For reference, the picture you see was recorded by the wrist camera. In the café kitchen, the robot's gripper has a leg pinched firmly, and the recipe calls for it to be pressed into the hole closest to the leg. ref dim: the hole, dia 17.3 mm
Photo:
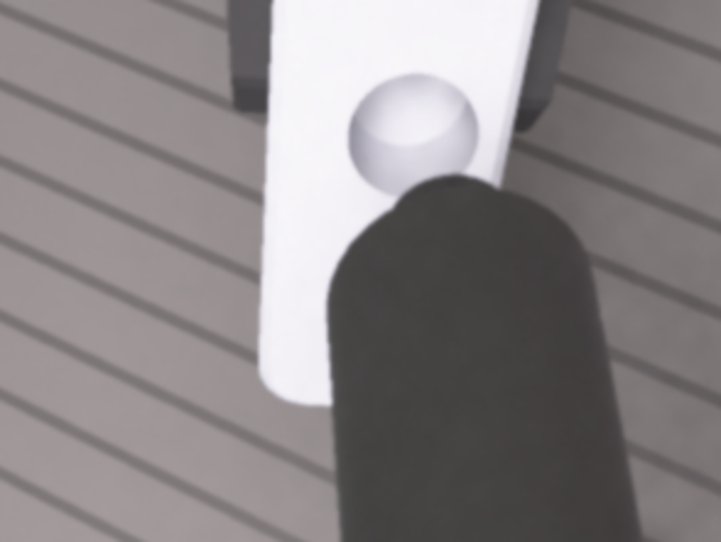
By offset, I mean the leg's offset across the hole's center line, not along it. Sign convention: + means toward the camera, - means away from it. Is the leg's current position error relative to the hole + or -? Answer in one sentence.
The error is +.
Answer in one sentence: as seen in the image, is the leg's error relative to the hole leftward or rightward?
Its error is rightward.
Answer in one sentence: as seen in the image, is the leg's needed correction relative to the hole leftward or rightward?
Its needed correction is leftward.
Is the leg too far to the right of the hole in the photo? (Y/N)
Y
